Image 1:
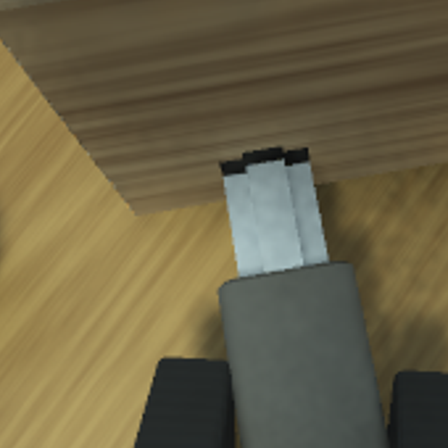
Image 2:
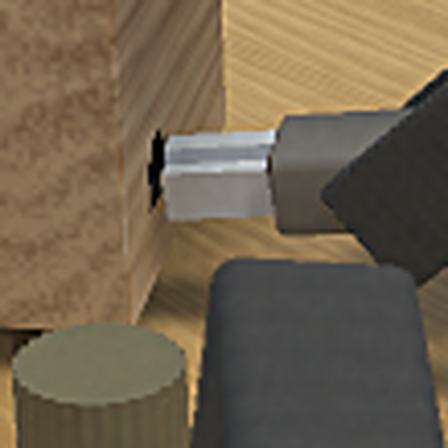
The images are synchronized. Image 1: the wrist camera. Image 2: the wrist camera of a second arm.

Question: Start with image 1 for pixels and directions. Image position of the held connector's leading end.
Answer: [267, 178]
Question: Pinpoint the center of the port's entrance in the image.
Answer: [265, 163]
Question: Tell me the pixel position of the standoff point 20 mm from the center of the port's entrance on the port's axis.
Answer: [290, 307]
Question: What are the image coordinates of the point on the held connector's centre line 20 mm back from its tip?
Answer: [292, 318]
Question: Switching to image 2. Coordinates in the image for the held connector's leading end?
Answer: [171, 180]
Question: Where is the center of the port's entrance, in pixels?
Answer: [158, 173]
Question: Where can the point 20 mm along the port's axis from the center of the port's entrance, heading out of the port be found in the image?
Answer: [305, 179]
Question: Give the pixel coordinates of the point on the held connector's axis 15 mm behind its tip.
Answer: [280, 175]
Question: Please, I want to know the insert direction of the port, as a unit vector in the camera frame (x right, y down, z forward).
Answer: [-0.96, -0.01, 0.28]
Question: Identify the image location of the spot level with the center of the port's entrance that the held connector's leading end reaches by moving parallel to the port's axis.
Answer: [158, 180]
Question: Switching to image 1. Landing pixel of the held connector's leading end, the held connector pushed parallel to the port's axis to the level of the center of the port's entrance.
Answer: [265, 165]
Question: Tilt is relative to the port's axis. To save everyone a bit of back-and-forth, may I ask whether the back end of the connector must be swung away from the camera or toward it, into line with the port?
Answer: Away
